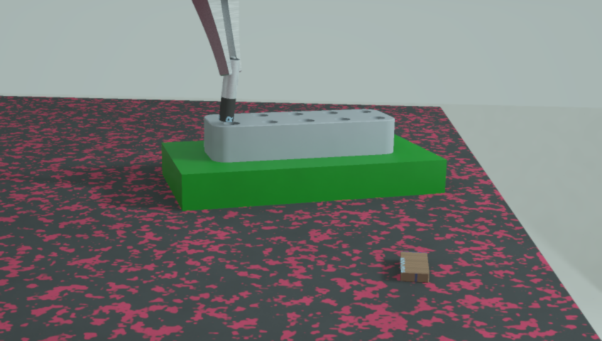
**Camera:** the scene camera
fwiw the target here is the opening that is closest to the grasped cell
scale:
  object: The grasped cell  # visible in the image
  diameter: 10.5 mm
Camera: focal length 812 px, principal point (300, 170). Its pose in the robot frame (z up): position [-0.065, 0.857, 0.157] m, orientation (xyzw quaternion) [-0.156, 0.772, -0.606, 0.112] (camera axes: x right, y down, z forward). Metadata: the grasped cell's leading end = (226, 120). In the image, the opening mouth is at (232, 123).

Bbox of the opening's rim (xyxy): [223, 121, 240, 124]
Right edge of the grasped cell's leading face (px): (233, 121)
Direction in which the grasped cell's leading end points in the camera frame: [-0.13, 0.95, 0.28]
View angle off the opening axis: 79°
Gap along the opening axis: 2.6 mm
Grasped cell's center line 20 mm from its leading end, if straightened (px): (225, 92)
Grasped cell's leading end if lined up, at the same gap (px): (231, 119)
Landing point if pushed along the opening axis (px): (226, 124)
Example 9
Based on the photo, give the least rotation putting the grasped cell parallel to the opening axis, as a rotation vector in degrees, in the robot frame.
[0, 7, 0]
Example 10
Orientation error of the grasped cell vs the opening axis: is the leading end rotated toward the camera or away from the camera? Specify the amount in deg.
3° away
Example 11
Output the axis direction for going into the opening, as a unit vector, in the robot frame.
[0.00, 0.00, -1.00]
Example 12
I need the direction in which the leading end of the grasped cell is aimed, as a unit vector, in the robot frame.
[0.12, 0.00, -0.99]
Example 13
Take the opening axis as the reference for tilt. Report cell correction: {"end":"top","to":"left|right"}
{"end":"top","to":"left"}
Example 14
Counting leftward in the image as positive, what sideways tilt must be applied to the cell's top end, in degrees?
6°
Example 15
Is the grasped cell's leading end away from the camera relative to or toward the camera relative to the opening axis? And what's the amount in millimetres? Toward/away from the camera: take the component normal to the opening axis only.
Unclear from this view: probably between 13.0 mm toward and 3.0 mm away. A closer look or another angle would help.
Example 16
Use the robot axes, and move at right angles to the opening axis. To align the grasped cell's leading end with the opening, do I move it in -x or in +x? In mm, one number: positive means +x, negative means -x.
-2.2
